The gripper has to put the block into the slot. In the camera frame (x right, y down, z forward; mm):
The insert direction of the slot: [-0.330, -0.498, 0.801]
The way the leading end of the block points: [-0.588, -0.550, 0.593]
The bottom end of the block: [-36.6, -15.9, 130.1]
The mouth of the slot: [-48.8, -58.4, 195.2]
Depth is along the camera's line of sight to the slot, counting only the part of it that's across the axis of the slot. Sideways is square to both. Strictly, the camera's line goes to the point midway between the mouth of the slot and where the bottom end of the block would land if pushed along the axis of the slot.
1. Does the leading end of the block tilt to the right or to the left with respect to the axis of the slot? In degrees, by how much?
Left, 15 deg
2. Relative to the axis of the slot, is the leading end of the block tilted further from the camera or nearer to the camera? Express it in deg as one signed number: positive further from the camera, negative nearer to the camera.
-13
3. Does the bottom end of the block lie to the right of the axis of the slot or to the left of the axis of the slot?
Left
